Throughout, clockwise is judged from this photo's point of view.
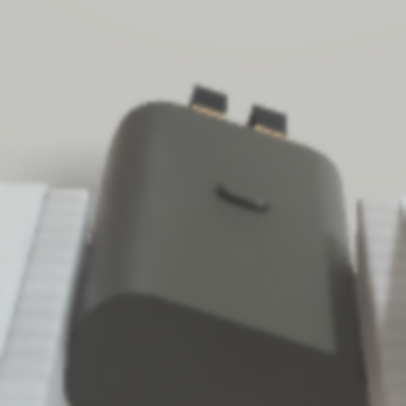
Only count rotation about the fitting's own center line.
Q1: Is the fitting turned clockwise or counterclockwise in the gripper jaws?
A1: Clockwise
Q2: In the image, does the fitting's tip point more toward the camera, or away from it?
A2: Away
